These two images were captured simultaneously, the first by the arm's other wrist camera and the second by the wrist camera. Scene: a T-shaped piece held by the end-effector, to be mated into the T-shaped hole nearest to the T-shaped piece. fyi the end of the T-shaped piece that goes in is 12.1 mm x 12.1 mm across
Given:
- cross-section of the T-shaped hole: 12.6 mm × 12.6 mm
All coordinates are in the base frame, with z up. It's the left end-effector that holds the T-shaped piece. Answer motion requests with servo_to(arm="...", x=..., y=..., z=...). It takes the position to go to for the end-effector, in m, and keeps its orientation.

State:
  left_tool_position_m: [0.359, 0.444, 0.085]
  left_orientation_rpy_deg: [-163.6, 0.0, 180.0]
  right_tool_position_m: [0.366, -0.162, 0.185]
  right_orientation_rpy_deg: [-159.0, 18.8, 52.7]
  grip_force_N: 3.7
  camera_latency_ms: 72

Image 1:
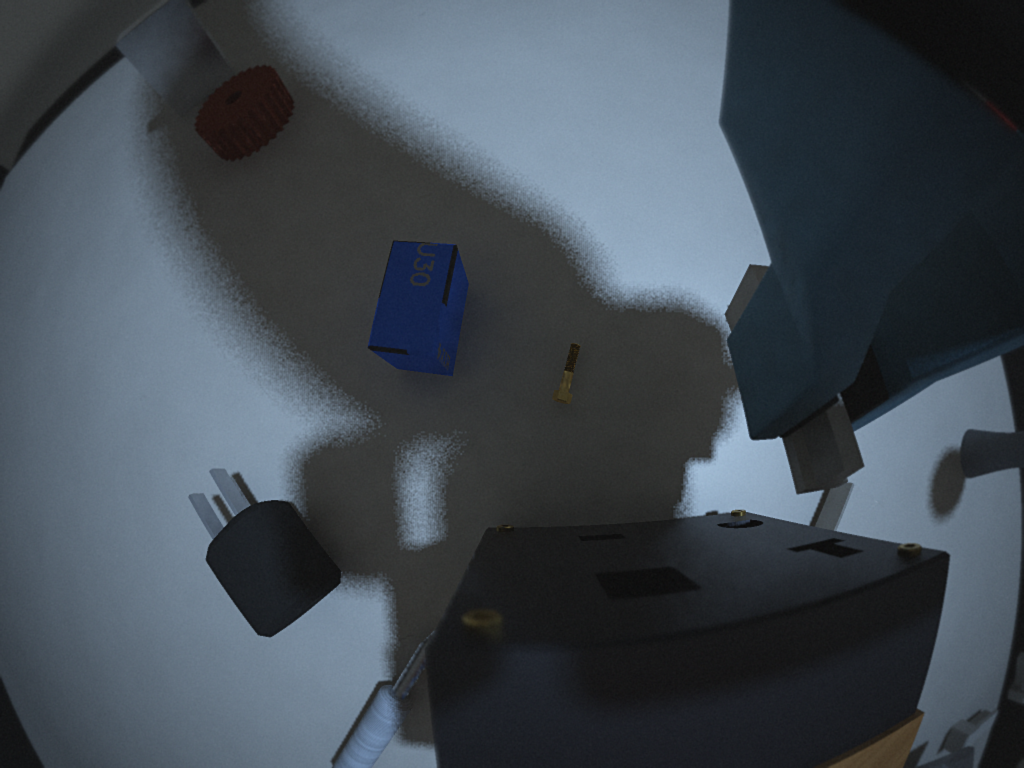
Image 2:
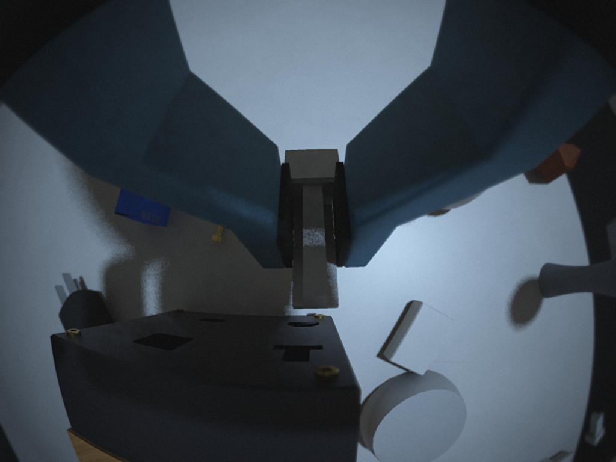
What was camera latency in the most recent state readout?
72 ms

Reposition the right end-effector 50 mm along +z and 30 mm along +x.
servo_to(arm="right", x=0.396, y=-0.162, z=0.235)
